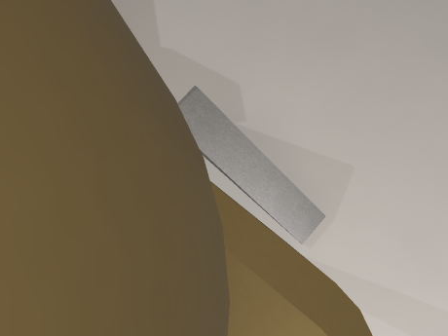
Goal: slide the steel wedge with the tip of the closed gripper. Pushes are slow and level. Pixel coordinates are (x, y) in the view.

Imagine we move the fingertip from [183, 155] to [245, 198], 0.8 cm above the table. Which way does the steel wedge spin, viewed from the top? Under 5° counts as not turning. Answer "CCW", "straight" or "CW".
straight
